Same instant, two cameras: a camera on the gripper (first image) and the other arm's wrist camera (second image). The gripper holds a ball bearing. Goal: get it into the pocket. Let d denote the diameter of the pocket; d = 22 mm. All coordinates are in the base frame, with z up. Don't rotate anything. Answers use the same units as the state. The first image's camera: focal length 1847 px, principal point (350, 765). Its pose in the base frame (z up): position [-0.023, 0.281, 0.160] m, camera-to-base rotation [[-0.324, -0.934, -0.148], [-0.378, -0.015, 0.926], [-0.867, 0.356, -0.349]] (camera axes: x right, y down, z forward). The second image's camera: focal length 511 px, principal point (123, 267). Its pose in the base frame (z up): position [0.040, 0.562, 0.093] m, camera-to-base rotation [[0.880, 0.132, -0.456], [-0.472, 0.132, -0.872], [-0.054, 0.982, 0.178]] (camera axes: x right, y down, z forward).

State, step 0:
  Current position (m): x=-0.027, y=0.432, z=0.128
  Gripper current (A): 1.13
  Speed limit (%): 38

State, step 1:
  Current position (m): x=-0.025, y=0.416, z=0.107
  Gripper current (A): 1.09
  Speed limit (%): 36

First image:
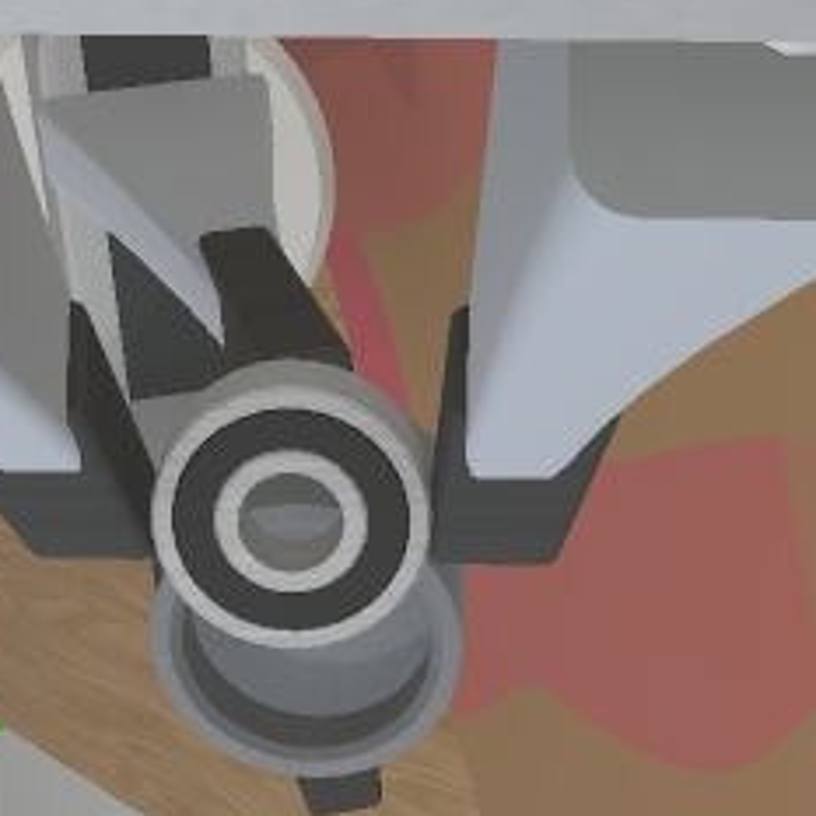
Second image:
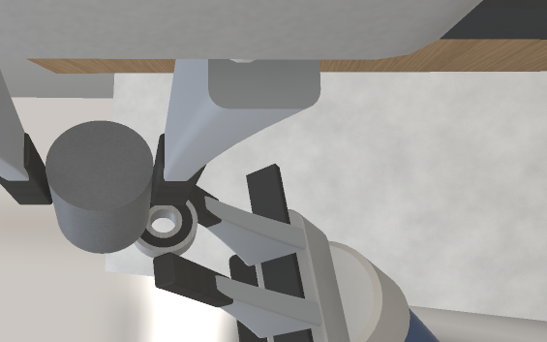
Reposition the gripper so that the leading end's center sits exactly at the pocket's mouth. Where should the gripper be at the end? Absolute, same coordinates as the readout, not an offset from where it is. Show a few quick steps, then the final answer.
Now at x=-0.025, y=0.416, z=0.107
Move by x=-0.013, y=0.015, z=-0.002
x: -0.025 - 0.013 = -0.038
y: 0.416 + 0.015 = 0.431
z: 0.107 - 0.002 = 0.105
Answer: x=-0.038, y=0.431, z=0.105

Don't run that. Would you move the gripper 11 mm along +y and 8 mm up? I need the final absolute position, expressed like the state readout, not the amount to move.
x=-0.025, y=0.427, z=0.115

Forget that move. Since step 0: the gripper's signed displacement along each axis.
x=0.002, y=-0.016, z=-0.021

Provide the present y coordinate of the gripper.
0.416 m

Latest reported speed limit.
36%
